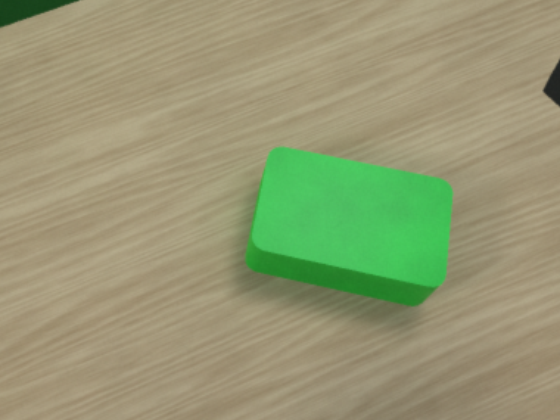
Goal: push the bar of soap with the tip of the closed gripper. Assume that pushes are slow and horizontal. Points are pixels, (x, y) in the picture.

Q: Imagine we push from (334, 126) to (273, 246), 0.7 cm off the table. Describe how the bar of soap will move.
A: It slides, and turns counterclockwise by about 50° (seen from above).
